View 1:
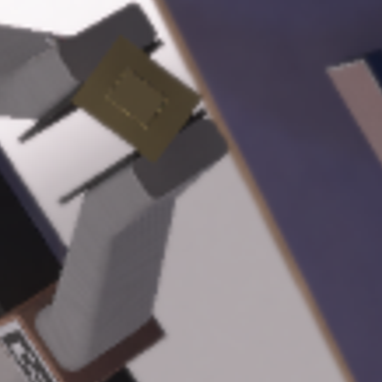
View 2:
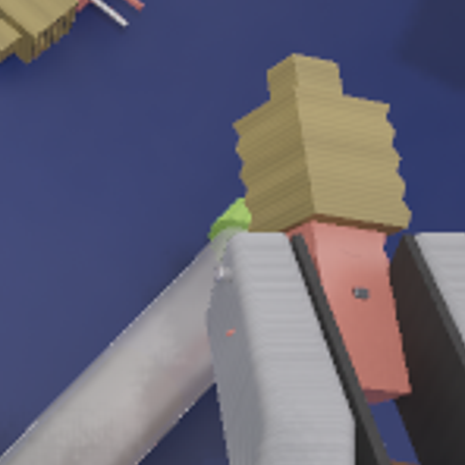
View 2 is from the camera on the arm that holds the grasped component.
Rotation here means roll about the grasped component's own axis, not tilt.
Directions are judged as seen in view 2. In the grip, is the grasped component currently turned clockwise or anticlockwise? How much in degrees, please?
Clockwise, 21°
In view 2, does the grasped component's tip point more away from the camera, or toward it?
Away
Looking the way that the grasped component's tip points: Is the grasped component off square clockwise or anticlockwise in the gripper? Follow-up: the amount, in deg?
Clockwise, 21°
